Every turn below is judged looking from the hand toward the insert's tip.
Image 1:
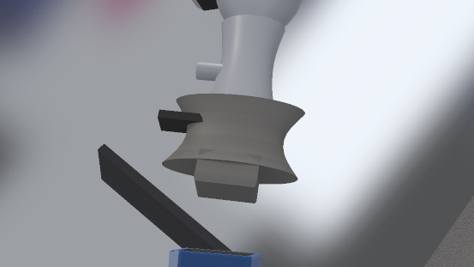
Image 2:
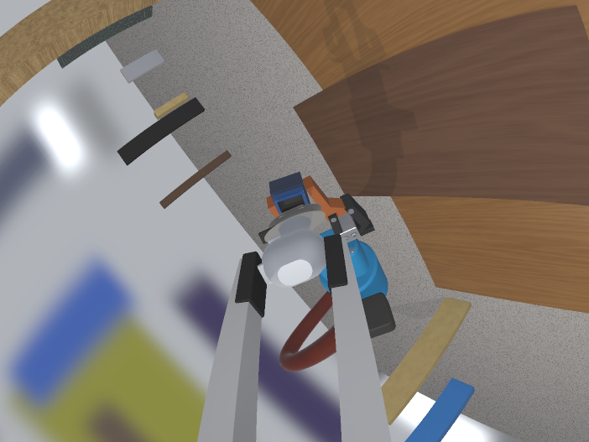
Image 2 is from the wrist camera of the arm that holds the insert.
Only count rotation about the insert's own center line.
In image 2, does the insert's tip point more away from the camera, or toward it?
Away

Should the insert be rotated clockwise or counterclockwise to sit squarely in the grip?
Clockwise

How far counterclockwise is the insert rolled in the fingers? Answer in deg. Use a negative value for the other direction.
+9
